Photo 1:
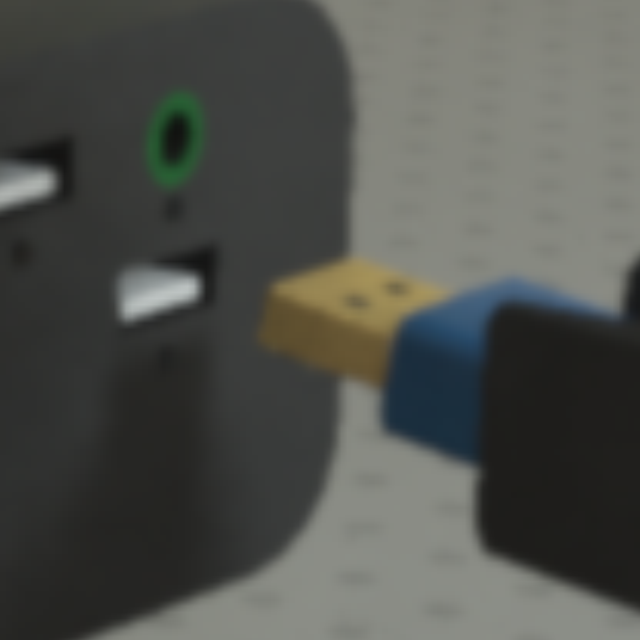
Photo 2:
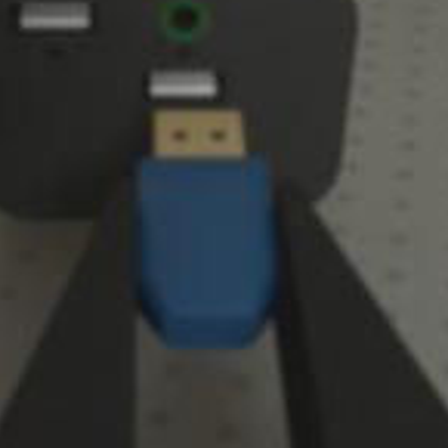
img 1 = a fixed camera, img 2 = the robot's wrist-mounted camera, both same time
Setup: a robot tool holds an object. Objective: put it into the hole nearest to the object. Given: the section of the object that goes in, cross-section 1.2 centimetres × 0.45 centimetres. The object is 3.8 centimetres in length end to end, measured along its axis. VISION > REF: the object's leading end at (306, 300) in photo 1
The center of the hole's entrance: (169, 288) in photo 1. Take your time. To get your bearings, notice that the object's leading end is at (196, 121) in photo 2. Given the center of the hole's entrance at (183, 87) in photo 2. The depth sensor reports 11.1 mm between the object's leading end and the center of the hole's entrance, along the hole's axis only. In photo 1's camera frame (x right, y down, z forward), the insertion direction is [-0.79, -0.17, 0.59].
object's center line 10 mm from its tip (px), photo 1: (421, 343)
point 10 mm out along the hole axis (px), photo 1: (282, 312)
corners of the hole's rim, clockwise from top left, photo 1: (121, 271), (218, 242), (215, 305), (119, 336)
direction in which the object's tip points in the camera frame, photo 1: [-0.78, -0.31, 0.54]
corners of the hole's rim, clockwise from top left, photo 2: (141, 73), (225, 73), (223, 101), (141, 101)
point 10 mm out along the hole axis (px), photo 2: (185, 122)
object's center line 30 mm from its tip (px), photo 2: (207, 281)
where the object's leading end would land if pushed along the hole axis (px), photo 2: (193, 82)
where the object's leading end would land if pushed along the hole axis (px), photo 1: (181, 274)
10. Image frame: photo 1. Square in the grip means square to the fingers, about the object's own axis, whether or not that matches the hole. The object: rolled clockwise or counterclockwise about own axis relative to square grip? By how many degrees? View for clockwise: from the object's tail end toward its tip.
0 degrees
